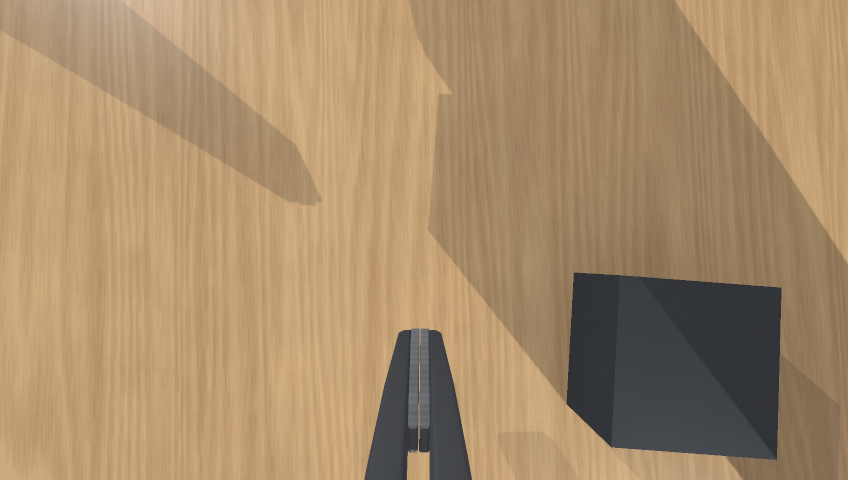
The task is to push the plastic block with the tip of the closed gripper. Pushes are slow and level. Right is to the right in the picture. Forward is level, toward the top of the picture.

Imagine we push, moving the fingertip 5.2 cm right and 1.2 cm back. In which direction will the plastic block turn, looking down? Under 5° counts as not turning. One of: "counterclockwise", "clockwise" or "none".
counterclockwise

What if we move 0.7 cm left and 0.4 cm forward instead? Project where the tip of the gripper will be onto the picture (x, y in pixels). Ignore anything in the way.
(390, 325)
